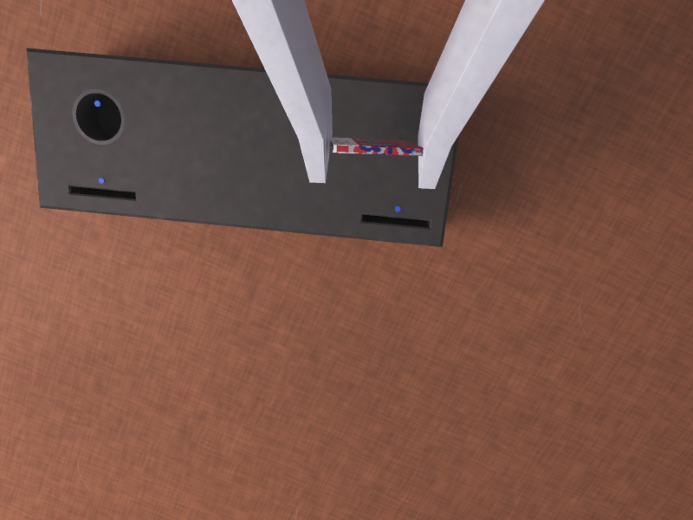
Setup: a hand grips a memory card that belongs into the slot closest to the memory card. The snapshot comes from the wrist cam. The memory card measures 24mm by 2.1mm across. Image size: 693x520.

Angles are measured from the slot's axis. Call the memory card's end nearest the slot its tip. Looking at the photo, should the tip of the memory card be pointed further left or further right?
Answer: It should be pointed further right.
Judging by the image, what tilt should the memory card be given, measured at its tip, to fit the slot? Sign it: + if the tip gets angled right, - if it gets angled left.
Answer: 6.8°
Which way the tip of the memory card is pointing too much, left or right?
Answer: It points too much to the left.
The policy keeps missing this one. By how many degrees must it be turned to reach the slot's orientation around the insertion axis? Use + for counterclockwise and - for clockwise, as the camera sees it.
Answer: -2.3°
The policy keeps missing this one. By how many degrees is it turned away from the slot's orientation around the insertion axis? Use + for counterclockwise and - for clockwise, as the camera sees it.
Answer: 2.3°
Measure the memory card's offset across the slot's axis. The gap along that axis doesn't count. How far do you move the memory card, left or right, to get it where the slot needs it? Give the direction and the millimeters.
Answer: 11 mm right
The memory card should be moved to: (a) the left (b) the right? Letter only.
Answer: b
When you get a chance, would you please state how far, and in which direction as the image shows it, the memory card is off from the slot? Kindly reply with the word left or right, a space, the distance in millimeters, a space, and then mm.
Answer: left 11 mm
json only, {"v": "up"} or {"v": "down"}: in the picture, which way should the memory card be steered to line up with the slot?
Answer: {"v": "down"}
